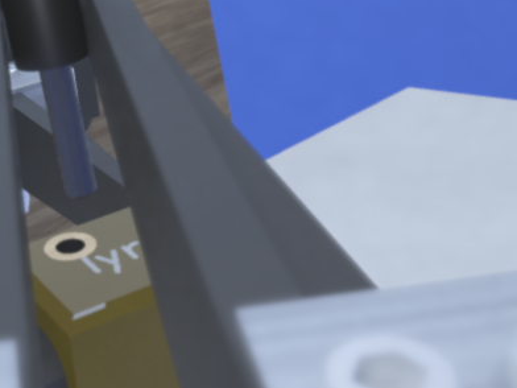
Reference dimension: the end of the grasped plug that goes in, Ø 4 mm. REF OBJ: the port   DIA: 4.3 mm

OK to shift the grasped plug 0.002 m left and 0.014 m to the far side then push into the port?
No. Tilt the grasped plug's tail end 5° right and 5° to the near side, pivoting on its tip. Then make that move, and push it straight in.
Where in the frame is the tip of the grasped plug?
(82, 194)
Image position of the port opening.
(70, 246)
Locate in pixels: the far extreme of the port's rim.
(69, 238)
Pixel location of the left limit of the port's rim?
(55, 248)
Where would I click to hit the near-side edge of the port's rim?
(71, 254)
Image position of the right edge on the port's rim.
(85, 244)
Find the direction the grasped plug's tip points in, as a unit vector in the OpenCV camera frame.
[0.21, 0.95, 0.25]
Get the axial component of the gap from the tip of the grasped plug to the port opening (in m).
0.015
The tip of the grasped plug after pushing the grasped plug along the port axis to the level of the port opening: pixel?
(95, 297)
